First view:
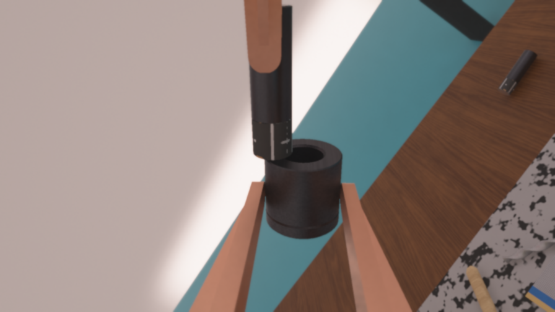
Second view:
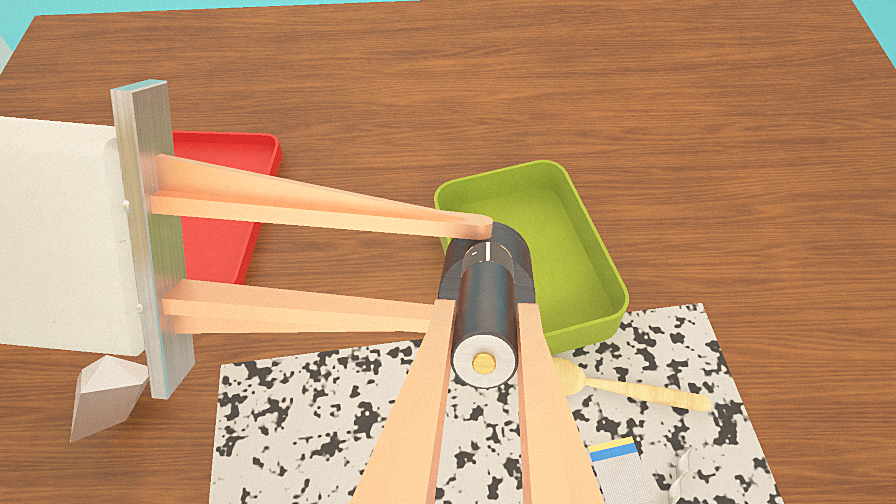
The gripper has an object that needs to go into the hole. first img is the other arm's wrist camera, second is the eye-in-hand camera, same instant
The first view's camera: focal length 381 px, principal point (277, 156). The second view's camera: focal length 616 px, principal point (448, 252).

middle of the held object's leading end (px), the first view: (272, 152)
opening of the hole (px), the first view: (303, 153)
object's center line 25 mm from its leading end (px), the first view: (271, 84)
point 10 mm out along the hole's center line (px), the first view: (303, 127)
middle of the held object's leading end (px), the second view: (487, 264)
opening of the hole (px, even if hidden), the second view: (486, 299)
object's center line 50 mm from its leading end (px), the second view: (484, 361)
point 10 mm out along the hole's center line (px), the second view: (485, 315)
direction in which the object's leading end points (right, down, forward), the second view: [0.08, -0.38, 0.92]
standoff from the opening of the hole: 0.3 mm
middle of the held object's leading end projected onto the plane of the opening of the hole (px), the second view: (487, 264)
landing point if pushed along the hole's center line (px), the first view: (272, 153)

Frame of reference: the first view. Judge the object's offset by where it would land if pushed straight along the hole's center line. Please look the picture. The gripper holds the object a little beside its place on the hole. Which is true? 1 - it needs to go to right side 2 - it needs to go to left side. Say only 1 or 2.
1

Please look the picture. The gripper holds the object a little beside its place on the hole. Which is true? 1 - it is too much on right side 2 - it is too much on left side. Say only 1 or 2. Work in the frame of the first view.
2

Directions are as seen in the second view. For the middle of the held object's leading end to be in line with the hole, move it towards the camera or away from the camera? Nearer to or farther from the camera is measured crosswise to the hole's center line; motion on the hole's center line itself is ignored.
away

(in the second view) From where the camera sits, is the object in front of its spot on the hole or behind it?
in front
